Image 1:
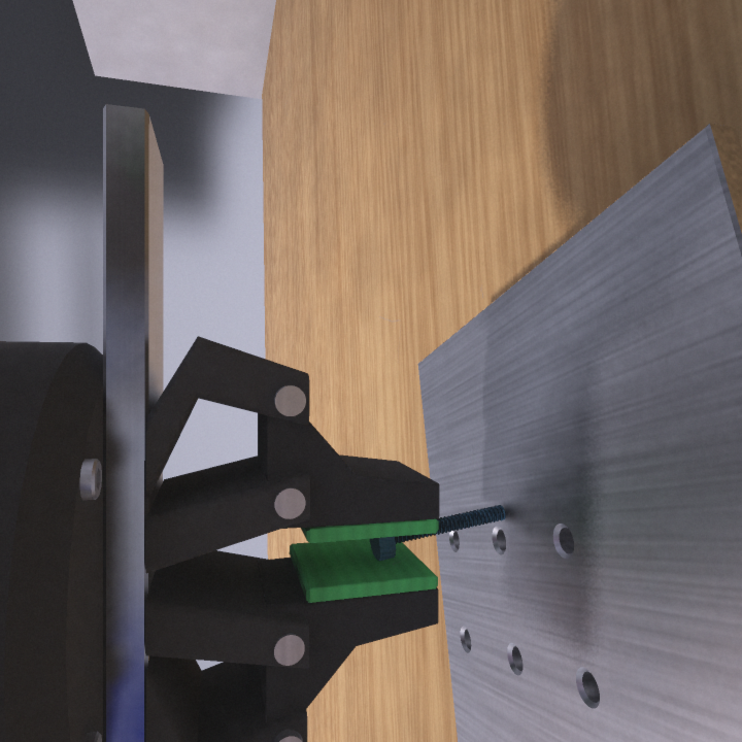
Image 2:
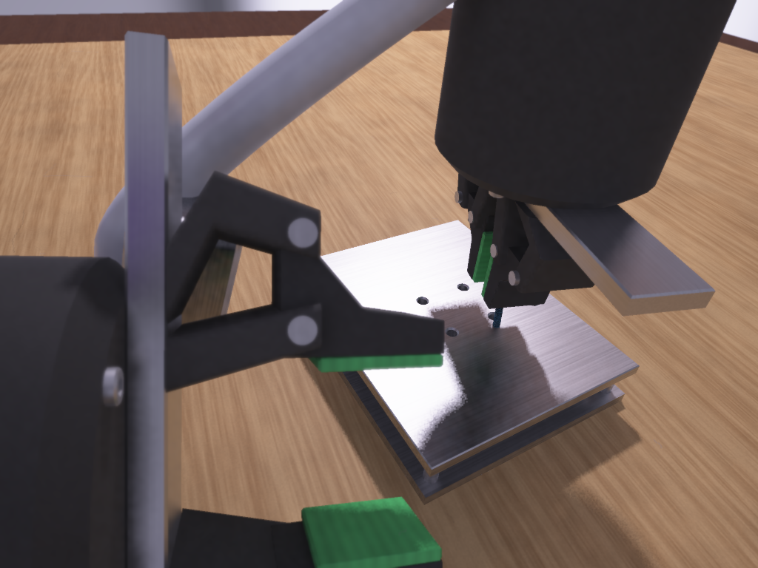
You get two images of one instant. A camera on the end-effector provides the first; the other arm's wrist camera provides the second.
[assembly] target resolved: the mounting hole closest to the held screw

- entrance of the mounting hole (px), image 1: (498, 540)
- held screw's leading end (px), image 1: (502, 512)
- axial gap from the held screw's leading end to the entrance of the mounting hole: 0.3 mm
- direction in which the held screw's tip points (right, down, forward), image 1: [0.95, -0.12, 0.28]
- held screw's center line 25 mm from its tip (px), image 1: (377, 539)
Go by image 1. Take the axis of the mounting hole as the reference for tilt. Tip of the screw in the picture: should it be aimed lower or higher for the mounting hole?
lower
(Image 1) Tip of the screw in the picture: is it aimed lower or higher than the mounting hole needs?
higher
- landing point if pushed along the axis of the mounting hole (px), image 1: (503, 512)
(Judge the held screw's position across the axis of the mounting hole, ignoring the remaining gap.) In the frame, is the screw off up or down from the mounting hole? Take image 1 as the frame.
up
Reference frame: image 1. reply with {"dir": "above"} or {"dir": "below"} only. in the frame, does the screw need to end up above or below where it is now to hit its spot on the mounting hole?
{"dir": "below"}
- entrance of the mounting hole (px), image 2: (494, 316)
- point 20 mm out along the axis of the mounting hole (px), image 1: (401, 549)
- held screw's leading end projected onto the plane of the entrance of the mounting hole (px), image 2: (496, 326)
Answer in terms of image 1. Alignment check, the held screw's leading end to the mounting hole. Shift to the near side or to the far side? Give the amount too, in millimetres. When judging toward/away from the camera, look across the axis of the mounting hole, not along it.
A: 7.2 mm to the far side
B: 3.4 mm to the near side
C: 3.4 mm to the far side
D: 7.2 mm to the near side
C
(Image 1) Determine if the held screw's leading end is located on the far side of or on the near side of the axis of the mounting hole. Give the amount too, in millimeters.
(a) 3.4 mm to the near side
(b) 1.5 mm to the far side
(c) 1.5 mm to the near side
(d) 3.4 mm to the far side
a
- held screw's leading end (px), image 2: (496, 326)
